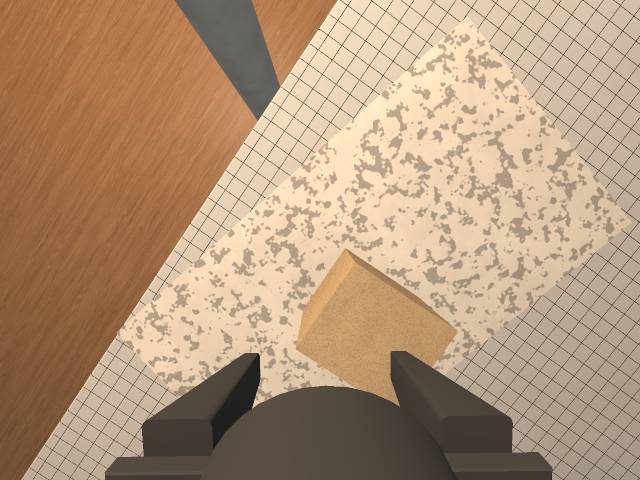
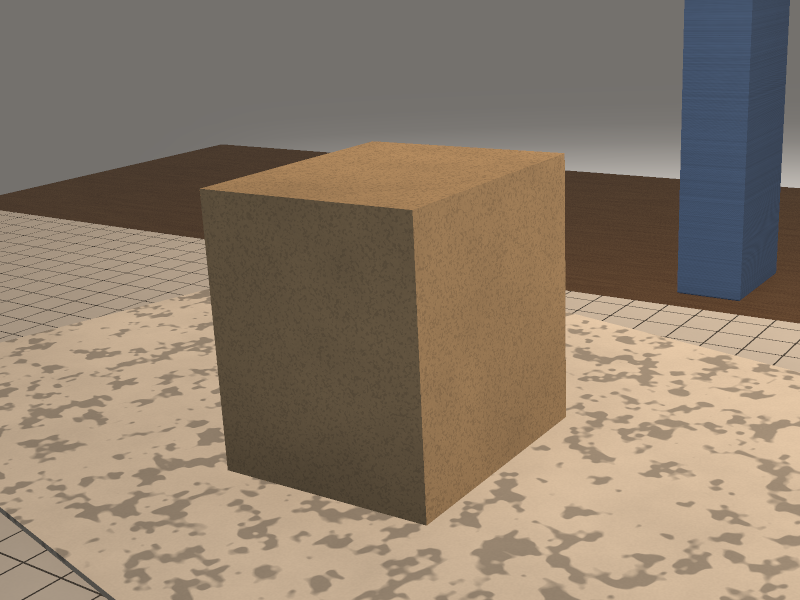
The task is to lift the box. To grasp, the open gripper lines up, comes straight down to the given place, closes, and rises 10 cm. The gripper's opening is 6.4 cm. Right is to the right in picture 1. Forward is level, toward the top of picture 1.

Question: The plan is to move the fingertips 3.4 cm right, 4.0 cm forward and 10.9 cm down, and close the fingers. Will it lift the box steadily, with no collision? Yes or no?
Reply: No
